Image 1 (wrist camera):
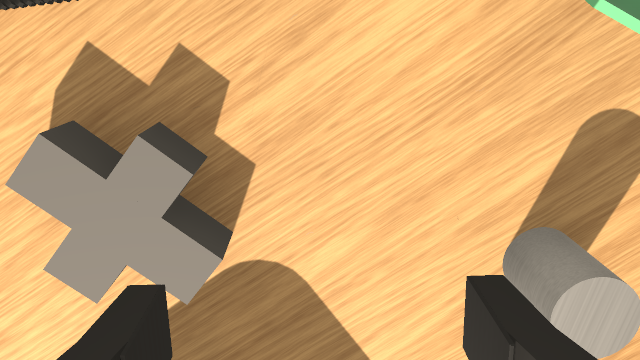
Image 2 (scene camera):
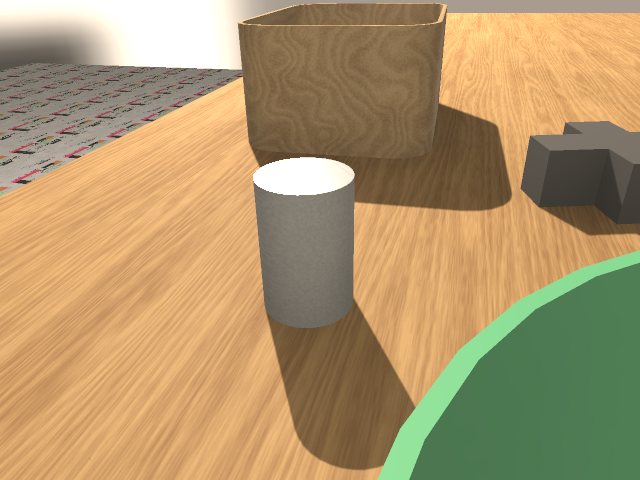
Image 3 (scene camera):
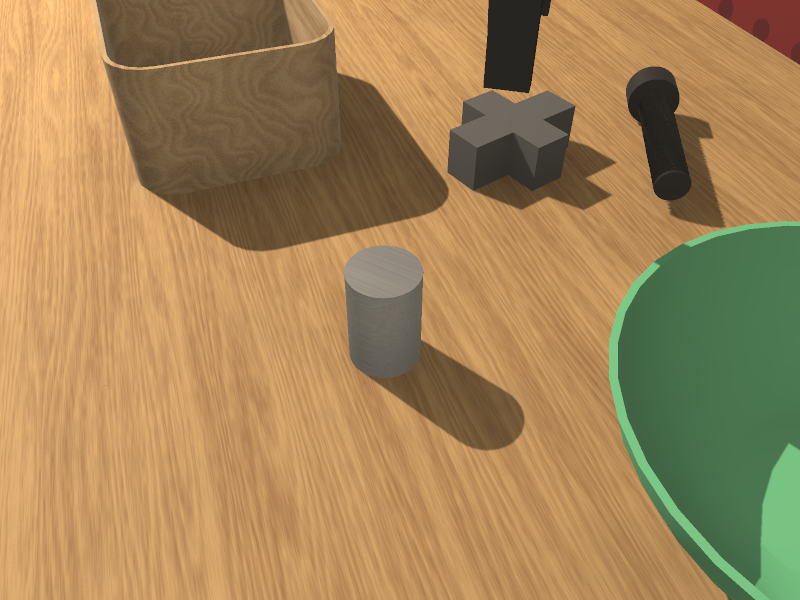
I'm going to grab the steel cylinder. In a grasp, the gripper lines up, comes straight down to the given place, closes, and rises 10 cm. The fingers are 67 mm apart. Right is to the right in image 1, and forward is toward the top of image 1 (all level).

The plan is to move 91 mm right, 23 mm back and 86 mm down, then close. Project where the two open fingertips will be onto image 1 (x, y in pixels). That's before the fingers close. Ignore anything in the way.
[459, 257] and [627, 253]

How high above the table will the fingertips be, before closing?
17 mm

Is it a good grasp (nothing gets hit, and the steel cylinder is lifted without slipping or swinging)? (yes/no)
yes

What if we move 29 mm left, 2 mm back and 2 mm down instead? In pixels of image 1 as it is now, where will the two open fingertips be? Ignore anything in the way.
[44, 323] and [335, 314]

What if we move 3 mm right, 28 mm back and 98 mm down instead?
[240, 259] and [401, 254]
